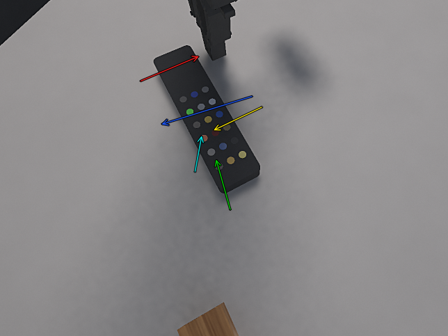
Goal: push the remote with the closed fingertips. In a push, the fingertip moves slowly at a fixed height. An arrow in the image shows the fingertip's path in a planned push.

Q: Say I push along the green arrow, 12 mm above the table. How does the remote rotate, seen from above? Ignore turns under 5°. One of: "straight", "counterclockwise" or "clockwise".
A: straight

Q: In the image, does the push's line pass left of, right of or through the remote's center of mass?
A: Through it

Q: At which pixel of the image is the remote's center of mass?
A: (204, 114)

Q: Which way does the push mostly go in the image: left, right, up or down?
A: up

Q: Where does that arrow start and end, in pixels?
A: From (230, 209) to (216, 160)
